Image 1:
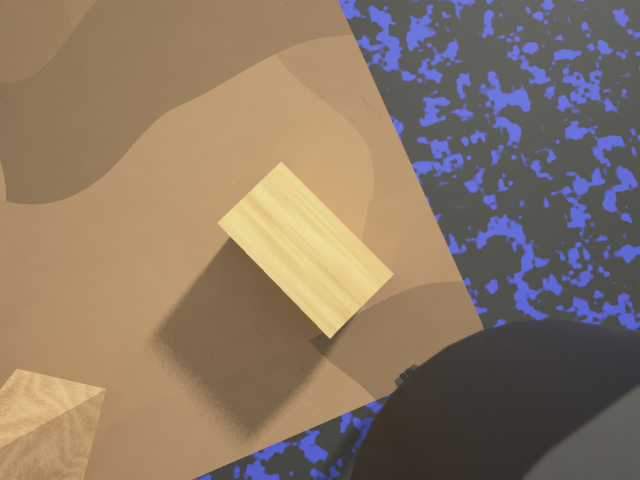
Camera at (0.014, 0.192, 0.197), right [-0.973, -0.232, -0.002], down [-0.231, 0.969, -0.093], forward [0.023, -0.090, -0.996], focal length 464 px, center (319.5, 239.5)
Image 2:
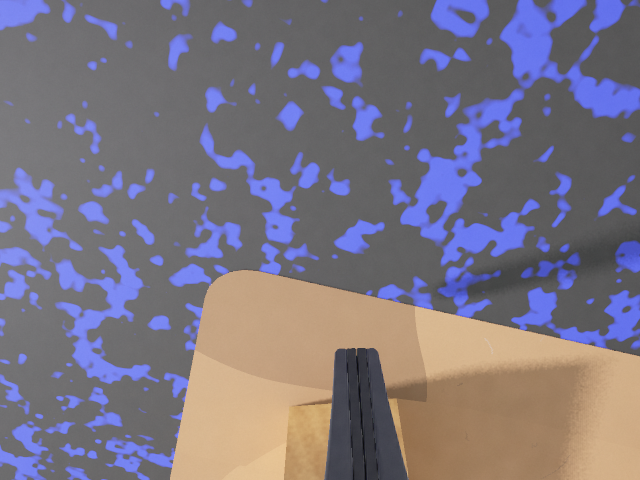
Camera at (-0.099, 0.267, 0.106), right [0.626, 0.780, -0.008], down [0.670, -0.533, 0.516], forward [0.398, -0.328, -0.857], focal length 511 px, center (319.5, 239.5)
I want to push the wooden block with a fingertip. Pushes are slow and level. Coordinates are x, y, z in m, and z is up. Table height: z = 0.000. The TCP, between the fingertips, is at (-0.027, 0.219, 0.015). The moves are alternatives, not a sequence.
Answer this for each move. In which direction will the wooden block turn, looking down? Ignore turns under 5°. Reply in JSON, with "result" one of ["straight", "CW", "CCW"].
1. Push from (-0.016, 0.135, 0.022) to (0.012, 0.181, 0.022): {"result": "CW"}
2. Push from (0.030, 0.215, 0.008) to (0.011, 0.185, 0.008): {"result": "CCW"}
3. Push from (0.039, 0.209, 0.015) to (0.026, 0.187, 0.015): {"result": "straight"}
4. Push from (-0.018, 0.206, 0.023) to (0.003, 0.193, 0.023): {"result": "straight"}
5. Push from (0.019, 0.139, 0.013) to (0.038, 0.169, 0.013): {"result": "CCW"}
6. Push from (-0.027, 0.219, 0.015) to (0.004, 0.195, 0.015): {"result": "straight"}
